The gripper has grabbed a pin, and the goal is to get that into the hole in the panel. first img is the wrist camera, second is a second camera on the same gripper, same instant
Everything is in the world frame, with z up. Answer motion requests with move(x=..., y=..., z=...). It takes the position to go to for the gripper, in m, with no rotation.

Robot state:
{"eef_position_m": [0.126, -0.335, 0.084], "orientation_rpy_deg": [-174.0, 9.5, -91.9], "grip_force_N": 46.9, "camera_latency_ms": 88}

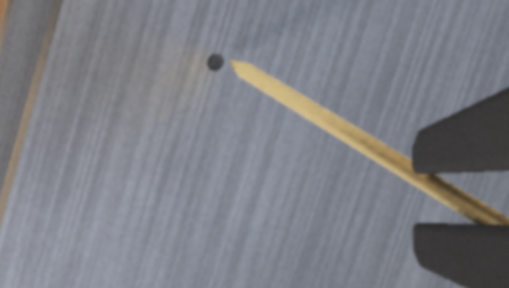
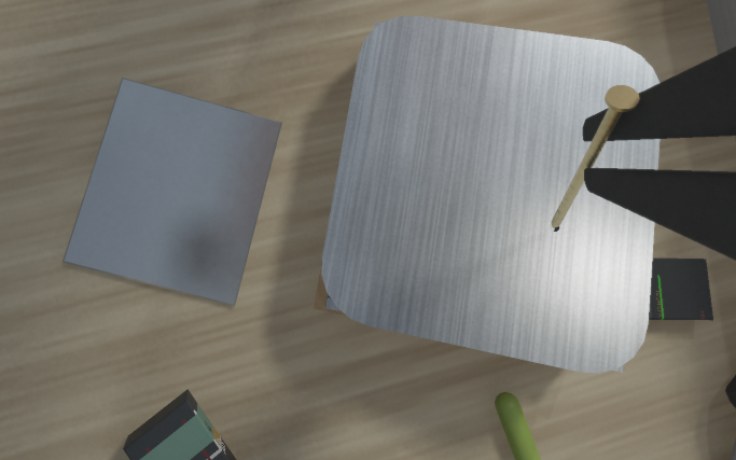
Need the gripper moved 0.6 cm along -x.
move(x=0.120, y=-0.335, z=0.084)
